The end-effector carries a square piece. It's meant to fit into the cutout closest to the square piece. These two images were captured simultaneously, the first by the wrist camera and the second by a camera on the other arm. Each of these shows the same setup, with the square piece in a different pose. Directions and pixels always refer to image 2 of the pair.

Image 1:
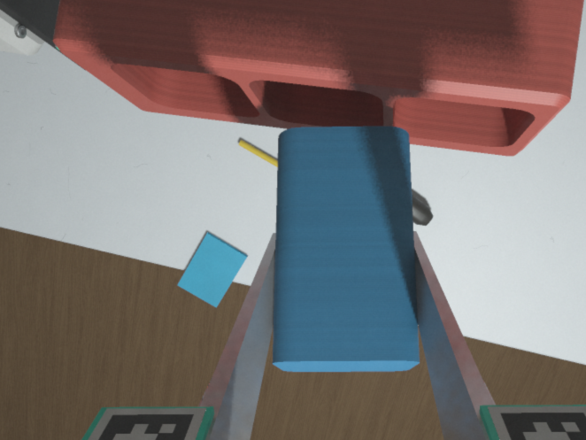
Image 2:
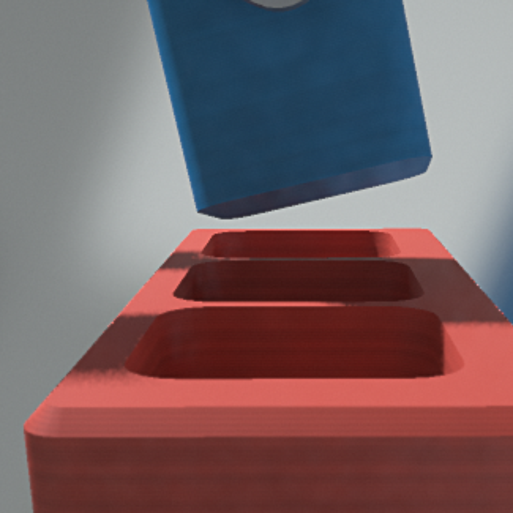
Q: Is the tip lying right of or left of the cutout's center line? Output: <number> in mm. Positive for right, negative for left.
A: 3.4
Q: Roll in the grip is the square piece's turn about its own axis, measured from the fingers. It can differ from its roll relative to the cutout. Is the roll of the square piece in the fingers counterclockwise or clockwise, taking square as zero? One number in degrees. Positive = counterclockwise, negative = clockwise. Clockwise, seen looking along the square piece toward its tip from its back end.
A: 0
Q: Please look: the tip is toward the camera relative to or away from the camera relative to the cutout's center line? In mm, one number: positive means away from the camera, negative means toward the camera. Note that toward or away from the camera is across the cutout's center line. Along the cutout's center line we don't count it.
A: 9.2
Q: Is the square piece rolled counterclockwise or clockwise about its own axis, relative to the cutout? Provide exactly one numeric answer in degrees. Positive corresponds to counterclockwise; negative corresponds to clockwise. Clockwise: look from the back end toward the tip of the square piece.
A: -4
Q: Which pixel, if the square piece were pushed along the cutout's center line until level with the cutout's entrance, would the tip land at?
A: (318, 269)

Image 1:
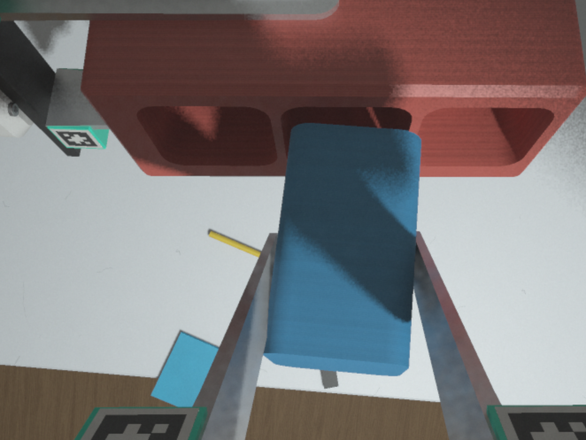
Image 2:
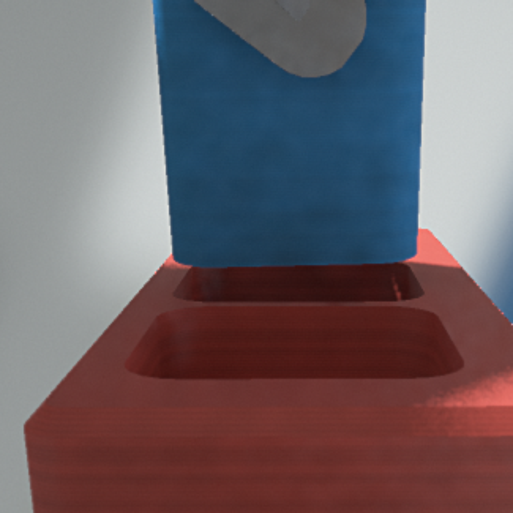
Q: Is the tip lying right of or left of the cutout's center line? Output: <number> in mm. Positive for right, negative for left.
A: -0.9
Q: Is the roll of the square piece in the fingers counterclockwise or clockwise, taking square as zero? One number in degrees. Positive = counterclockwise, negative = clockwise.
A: 0
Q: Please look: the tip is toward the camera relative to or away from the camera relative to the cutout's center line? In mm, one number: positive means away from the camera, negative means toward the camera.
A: 3.1
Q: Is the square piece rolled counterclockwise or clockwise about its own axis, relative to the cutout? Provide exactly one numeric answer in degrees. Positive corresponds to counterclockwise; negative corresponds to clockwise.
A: 2
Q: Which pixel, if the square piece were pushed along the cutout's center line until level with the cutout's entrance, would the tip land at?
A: (293, 275)
